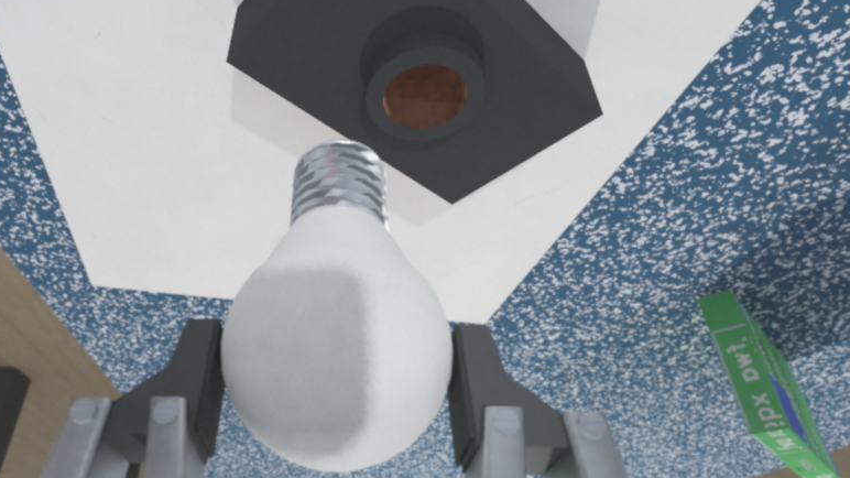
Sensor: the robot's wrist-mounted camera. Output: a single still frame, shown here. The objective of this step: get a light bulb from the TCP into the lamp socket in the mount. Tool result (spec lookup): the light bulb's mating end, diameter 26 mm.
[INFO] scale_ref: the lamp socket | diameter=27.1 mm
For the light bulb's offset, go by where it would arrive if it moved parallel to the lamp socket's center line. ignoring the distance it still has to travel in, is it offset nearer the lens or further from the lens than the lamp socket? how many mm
nearer the lens, 9.9 mm

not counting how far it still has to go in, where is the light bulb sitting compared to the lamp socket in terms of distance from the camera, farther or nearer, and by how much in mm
nearer, 9.9 mm

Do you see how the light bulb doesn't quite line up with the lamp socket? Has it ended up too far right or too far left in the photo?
It's ended up too far left.

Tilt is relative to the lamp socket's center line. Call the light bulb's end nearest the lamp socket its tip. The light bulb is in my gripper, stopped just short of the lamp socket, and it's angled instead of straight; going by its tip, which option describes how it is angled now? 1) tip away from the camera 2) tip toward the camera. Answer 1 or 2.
1

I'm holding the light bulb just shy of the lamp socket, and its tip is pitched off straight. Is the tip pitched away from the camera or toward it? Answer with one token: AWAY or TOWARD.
AWAY
